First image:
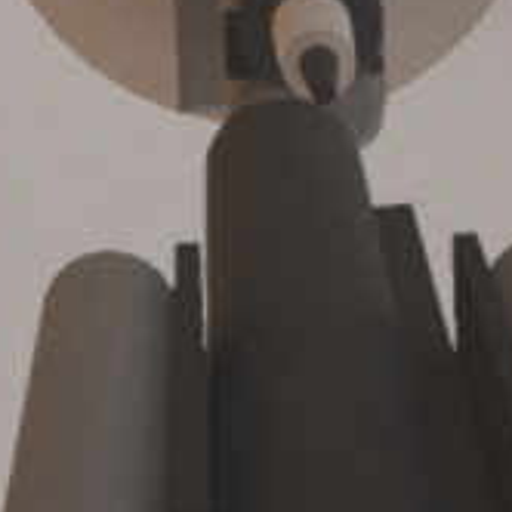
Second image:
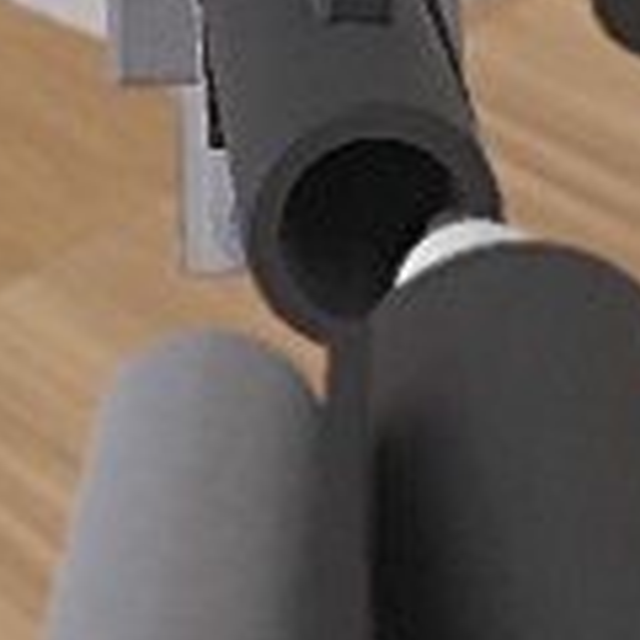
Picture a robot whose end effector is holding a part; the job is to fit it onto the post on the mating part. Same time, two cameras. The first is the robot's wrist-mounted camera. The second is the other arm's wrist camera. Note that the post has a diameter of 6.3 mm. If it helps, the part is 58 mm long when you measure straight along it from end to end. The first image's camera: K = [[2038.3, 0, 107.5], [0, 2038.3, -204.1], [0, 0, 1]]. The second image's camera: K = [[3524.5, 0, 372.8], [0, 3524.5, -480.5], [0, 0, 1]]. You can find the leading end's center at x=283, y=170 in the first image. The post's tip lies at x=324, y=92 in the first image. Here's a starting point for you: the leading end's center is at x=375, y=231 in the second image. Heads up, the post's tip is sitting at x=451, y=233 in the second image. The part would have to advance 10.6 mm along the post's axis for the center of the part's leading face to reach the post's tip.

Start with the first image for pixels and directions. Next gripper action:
Move the part 4 mm right and 2 mm toward the camera. Then push it straight on.
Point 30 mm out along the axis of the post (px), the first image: x=356, y=254
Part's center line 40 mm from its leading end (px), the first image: x=318, y=460
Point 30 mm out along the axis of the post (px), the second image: x=374, y=14
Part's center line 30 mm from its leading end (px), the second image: x=316, y=26
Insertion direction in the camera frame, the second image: [0.10, 0.14, -0.99]
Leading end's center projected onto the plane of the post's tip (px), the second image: x=402, y=325
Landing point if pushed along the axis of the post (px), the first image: x=277, y=120
